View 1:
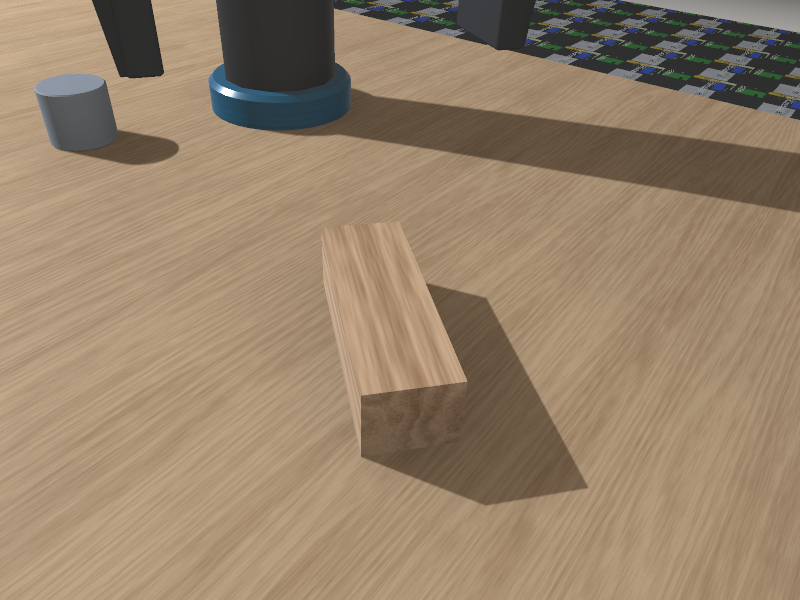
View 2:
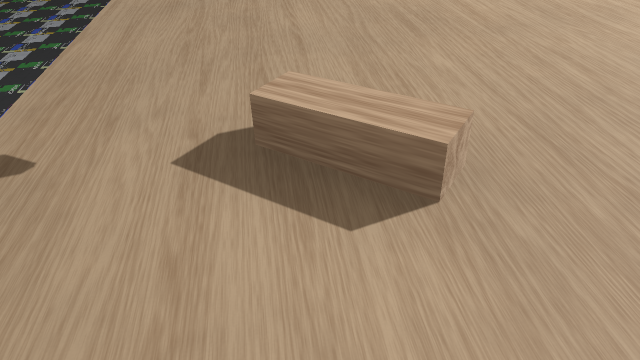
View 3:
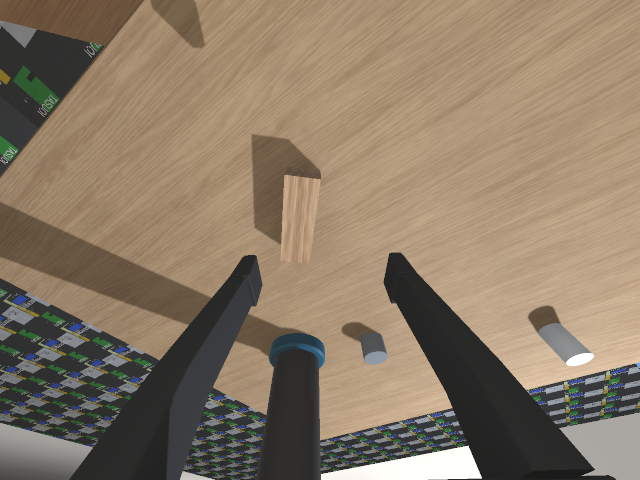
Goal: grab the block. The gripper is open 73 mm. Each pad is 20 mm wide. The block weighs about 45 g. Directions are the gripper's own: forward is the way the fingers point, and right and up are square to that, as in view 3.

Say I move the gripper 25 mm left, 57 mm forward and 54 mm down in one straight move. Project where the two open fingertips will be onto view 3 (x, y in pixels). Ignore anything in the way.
(255, 275) and (334, 274)

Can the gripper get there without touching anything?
Yes.

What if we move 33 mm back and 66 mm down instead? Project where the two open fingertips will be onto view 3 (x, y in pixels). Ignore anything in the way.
(265, 388) and (383, 386)

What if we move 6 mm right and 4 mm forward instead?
(271, 266) and (394, 264)
